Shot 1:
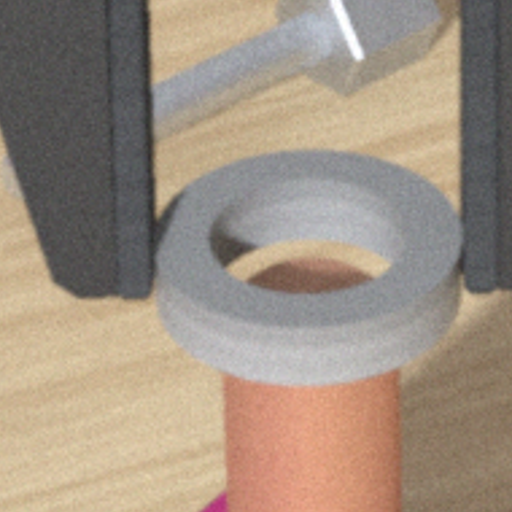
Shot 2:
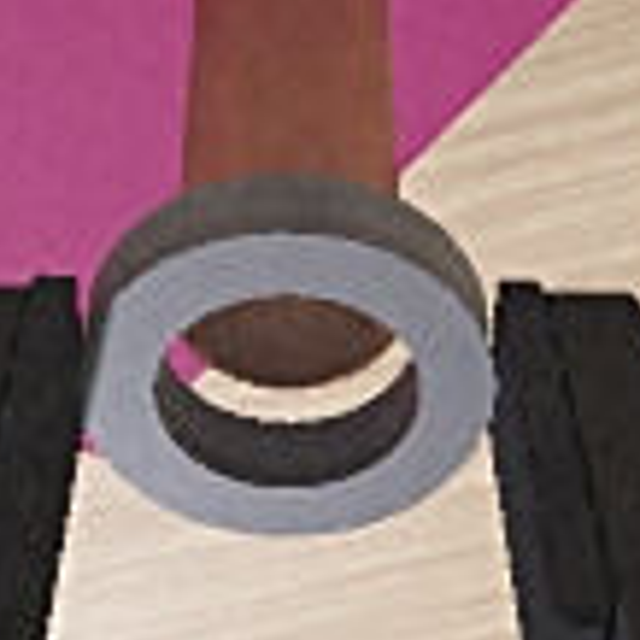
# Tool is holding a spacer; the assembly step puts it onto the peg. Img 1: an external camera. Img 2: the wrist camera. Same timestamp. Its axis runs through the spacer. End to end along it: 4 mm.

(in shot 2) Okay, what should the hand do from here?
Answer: It's lined up and straight, so guide it straight on.
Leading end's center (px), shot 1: (309, 296)
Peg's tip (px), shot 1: (309, 296)
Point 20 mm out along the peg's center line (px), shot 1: (303, 9)
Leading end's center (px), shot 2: (288, 329)
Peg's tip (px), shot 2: (289, 324)
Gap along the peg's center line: 0 mm
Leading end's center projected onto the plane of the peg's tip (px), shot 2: (288, 326)
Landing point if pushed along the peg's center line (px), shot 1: (309, 298)
